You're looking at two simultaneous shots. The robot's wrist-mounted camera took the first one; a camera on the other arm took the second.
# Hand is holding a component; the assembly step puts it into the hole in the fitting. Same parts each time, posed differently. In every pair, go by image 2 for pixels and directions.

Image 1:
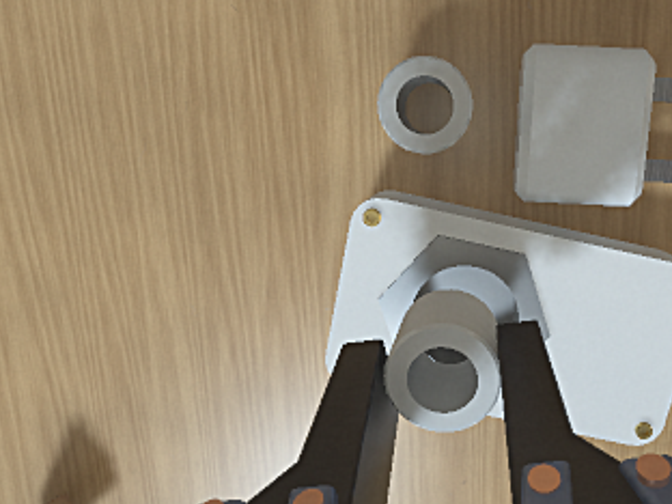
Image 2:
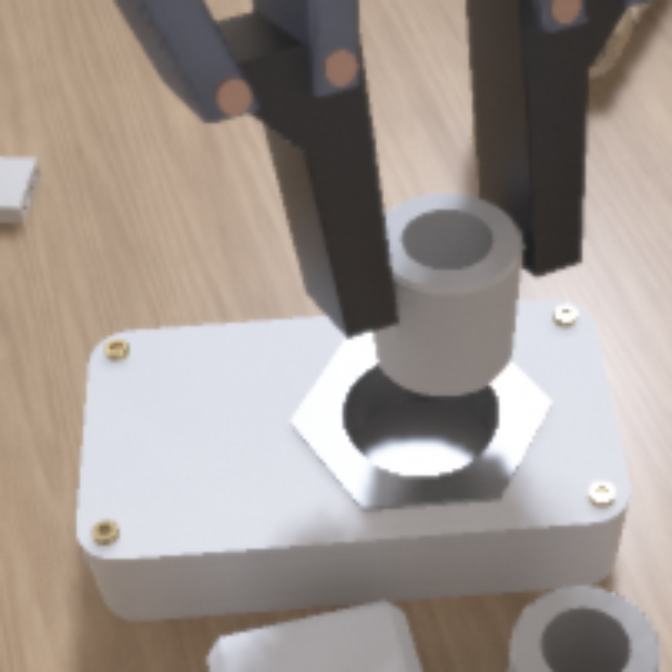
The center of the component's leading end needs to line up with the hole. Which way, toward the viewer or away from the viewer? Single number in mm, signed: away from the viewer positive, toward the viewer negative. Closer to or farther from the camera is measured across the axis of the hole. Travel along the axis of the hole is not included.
+0.3
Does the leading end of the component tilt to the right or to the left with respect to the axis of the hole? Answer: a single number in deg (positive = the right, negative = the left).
-1
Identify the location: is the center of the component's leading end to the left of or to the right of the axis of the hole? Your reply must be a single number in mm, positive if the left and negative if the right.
-4.0
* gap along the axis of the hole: 17.7 mm

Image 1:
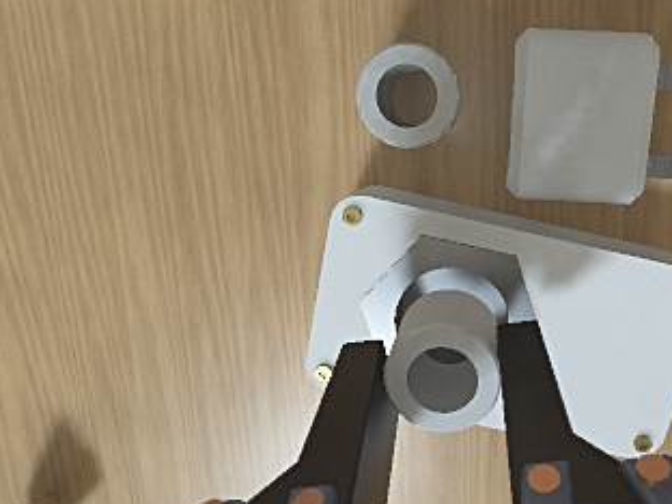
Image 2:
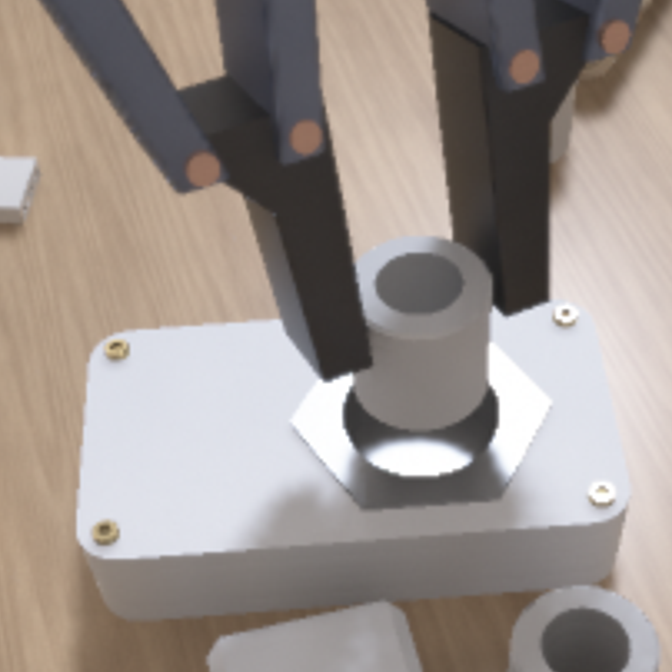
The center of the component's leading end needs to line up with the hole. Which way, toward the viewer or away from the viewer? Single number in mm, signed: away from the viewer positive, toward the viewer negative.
0.0
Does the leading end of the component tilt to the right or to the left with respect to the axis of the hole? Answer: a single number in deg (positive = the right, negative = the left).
0
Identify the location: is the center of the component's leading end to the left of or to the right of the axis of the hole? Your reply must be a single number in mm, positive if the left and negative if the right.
0.0
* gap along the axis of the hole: 8.9 mm

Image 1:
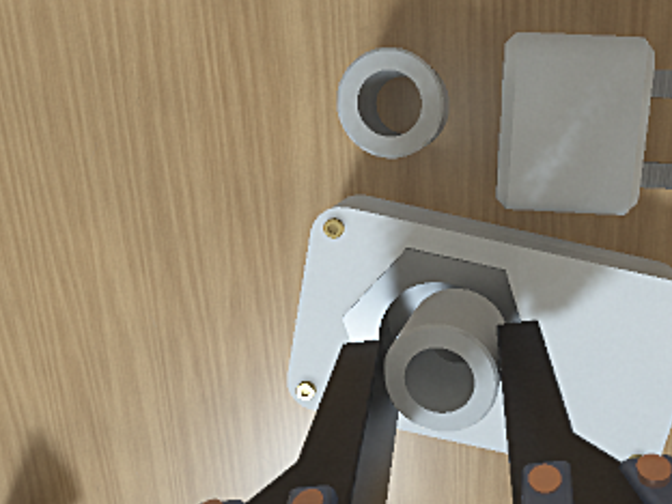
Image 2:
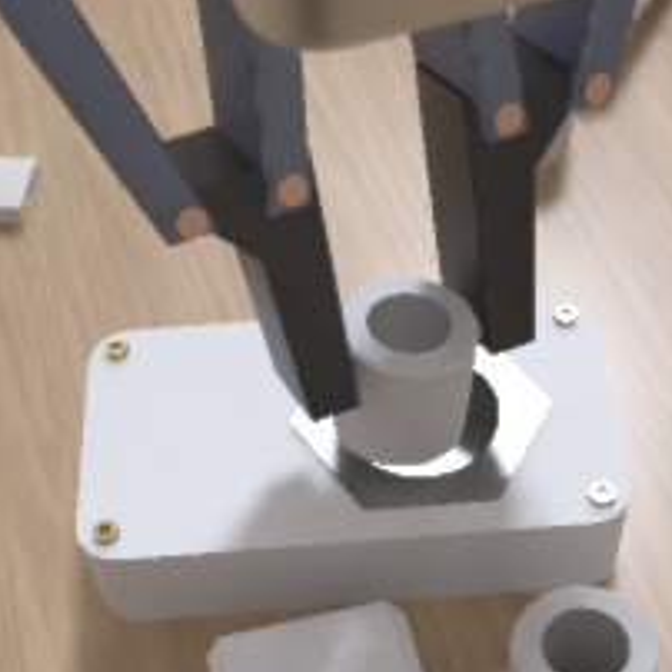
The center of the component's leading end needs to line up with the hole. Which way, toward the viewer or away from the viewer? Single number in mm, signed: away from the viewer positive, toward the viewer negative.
+3.4
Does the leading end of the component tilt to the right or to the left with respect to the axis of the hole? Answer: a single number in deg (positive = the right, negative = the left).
-6
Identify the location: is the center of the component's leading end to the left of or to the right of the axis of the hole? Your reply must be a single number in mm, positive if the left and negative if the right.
+4.2
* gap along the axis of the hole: 2.5 mm

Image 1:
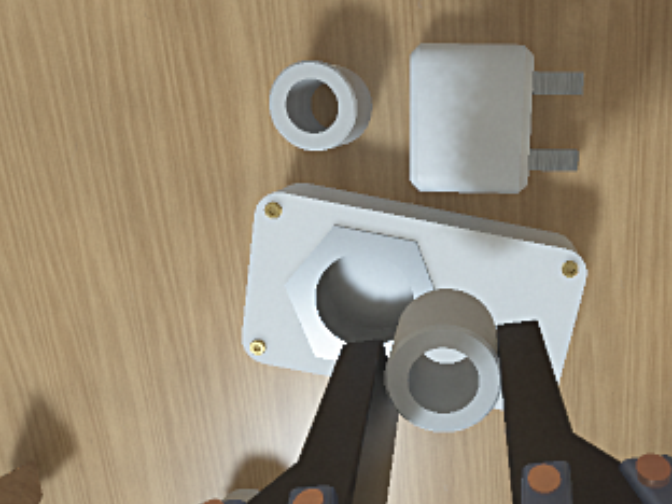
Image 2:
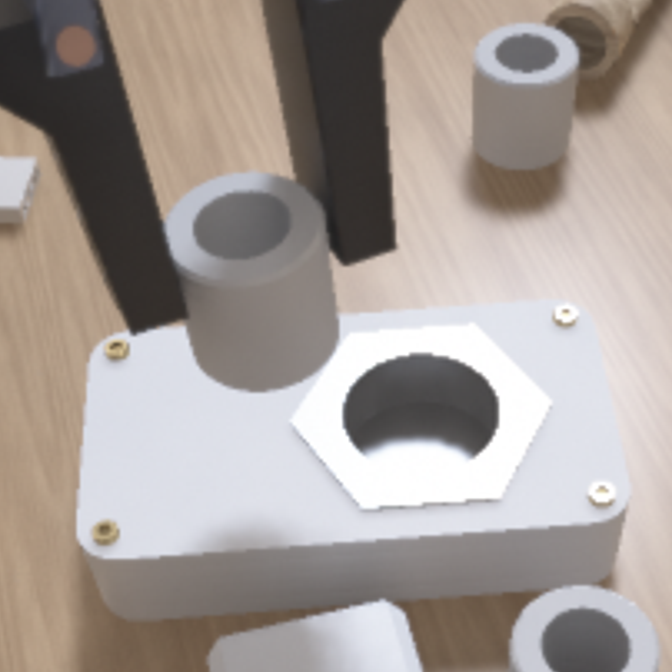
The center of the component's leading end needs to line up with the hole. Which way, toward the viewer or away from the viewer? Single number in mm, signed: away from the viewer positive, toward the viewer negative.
+7.3
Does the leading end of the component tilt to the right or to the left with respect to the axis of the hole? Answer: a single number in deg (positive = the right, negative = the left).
+2
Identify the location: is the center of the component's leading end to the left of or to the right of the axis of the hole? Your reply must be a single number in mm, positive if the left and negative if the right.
+25.5
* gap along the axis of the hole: 30.3 mm
